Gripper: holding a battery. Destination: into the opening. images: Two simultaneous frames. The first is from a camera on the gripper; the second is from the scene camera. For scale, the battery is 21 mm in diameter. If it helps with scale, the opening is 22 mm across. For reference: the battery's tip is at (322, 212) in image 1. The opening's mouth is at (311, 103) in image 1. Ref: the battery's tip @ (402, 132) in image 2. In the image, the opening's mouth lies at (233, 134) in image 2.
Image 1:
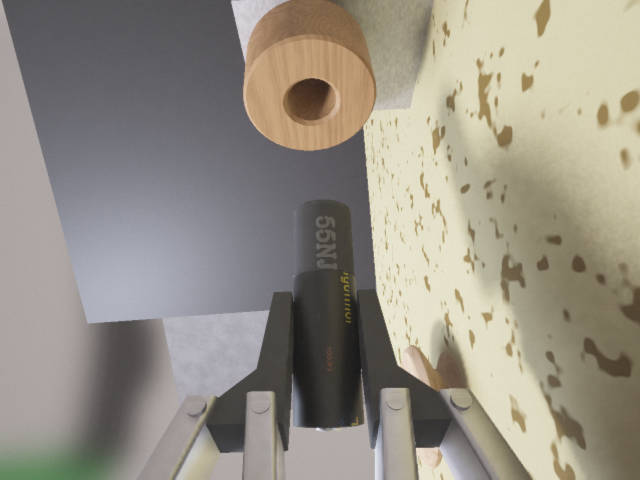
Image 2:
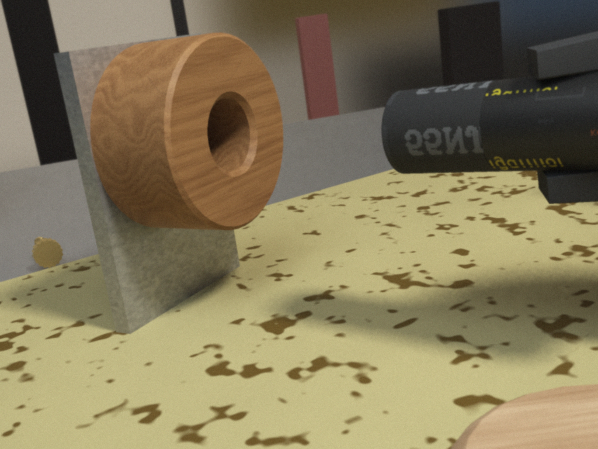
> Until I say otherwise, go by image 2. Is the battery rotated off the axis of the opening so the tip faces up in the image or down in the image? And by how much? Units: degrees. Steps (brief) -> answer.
Tip at (402, 132)
30 mm back along its center line: (516, 125)
If it were straight, that would be at (522, 127)
The difference has a component of 2.5 px up in the image
At about 4.38 px/mm, that's 2.5 / 4.38 = 0.6 mm
Its rear end leans asin(0.6 / 30) = 1° that way, so its tip points down in the image
So: down, 1°
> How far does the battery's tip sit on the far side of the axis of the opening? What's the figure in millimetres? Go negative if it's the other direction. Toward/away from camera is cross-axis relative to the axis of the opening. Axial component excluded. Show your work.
Image 2: tip at (402, 132), opening at (233, 134)
Image 1: tip at (322, 212), opening at (311, 103)
Let g be the gap along the axis, d the offset away from image 2's camera, and s the offset downward in image 2
s ≈ 1.7 mm
In image 2 it looks 42.7 mm out along the axis: 0.81 g + 0.59 d = 42.7
In image 1 it looks 38.1 mm out along the axis: 0.61 g - 0.78 d + 0.15 s = 38.1
Solving: g = 56.1 mm, d = -4.6 mm
So: -4.6
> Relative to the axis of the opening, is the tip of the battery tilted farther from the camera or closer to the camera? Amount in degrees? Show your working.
If it were straight, the battery would be seen about 67° from end-on
It's seen about 59° from end-on
Its rear end leans 67 - 59 = 8° closer to the camera, so its tip points farther from the camera
So: farther, 8°
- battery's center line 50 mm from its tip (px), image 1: (326, 353)
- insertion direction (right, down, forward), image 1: [-0.06, -0.85, 0.52]
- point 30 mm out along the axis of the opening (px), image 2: (320, 130)
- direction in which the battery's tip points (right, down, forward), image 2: [-0.78, -0.02, 0.63]
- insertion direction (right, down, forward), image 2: [-0.86, -0.03, 0.52]
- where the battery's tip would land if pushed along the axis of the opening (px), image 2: (224, 140)
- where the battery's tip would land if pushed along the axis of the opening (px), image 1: (314, 112)
